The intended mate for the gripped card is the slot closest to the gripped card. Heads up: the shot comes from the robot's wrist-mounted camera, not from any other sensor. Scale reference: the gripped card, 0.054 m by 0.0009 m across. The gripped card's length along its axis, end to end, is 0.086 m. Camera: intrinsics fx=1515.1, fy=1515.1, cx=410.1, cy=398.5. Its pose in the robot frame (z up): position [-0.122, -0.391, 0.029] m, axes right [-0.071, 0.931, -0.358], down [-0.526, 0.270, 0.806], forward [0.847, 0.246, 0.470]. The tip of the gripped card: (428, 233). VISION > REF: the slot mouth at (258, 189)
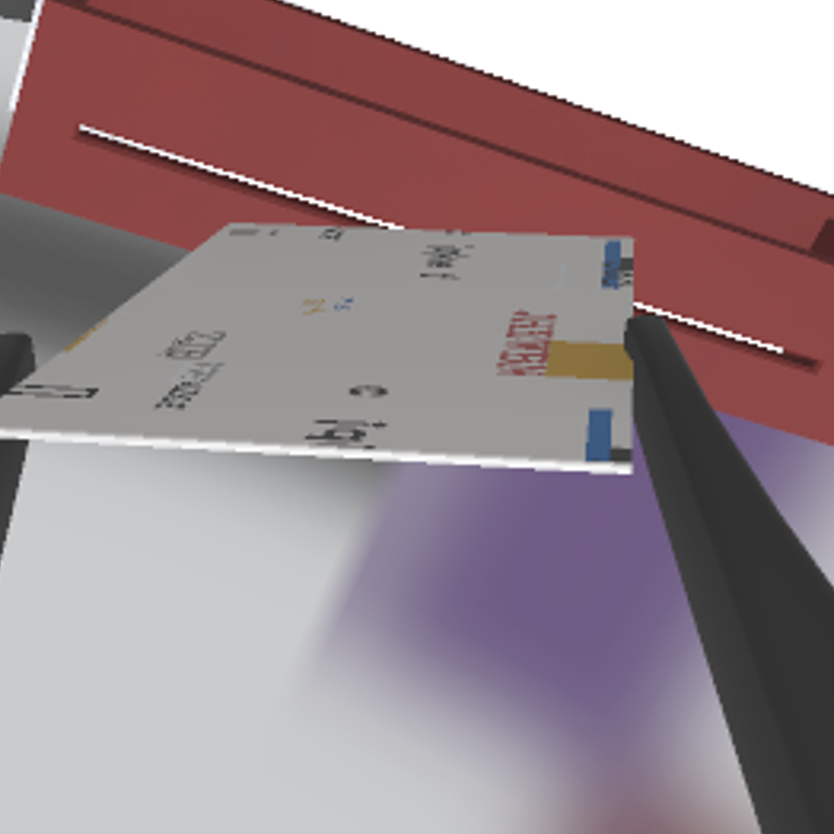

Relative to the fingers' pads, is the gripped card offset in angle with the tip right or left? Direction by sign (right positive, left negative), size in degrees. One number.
11.4

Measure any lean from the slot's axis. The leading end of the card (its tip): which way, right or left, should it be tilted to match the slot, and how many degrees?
Left, 11.5°

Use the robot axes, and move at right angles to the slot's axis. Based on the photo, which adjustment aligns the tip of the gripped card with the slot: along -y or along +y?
-y

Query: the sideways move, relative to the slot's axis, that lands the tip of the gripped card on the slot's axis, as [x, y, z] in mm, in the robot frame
[0.0, -19.8, 12.9]

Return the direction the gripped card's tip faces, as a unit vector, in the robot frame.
[0.95, 0.28, 0.15]

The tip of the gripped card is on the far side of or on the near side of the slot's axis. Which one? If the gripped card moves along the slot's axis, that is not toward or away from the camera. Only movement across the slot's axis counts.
Near side

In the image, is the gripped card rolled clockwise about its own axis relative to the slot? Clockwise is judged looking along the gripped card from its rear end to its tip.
No

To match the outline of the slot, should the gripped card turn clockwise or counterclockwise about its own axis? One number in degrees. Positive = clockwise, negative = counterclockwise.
21.0

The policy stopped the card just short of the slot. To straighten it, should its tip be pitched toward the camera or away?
Its tip should be pitched toward the camera.

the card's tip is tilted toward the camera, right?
no

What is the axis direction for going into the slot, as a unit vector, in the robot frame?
[1.00, 0.00, 0.00]

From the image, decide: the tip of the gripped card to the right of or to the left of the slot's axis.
Right

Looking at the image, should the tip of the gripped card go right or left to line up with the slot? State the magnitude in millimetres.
Left, 23 mm
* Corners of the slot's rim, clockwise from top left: (84, 128), (426, 237), (422, 246), (82, 138)
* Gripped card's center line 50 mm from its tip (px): (365, 331)
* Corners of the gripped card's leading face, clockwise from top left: (240, 222), (623, 237), (623, 244), (240, 229)
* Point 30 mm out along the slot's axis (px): (255, 282)
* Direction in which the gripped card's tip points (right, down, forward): [0.14, -0.30, 0.94]
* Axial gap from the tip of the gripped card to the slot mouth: 27 mm
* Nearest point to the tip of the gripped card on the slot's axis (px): (256, 272)
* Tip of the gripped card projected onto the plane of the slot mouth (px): (413, 153)
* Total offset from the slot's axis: 24 mm
